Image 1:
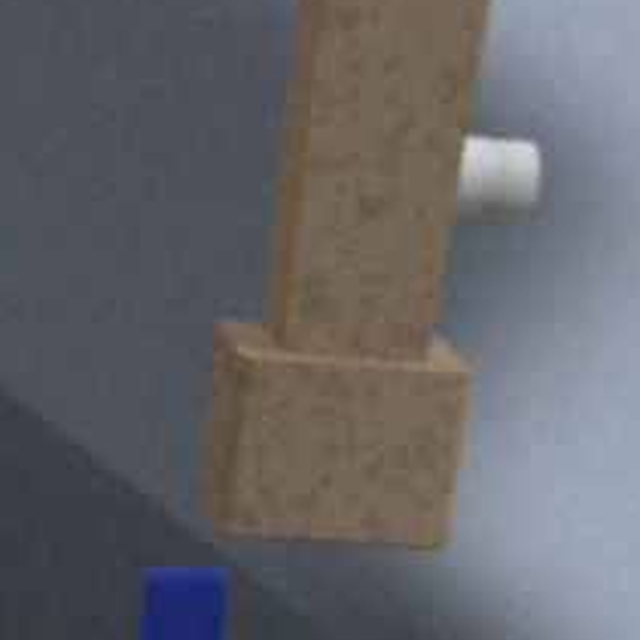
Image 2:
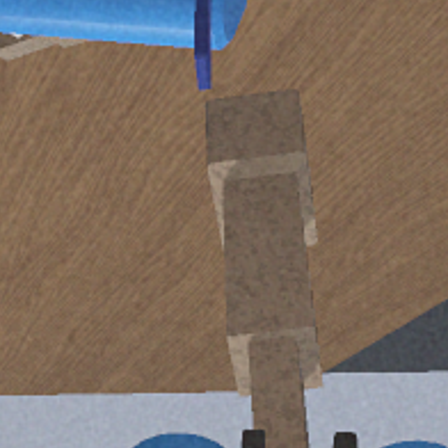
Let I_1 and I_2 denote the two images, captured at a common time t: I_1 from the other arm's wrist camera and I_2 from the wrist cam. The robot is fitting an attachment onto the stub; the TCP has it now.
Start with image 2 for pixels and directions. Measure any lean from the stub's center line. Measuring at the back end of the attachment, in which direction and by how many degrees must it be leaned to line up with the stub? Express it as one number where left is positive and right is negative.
+1.6°
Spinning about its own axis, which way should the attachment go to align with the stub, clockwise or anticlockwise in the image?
It should go clockwise.
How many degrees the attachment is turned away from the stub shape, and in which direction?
3.1° counterclockwise
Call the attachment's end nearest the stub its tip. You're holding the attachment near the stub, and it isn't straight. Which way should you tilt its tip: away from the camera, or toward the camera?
away
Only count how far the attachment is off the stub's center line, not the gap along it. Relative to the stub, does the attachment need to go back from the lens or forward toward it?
Forward toward the lens, 8.6 mm.
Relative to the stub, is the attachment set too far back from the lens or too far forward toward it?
Too far back from the lens, 8.6 mm.
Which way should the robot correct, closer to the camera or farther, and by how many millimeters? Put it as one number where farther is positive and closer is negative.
-8.6 mm
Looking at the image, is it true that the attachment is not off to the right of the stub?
No
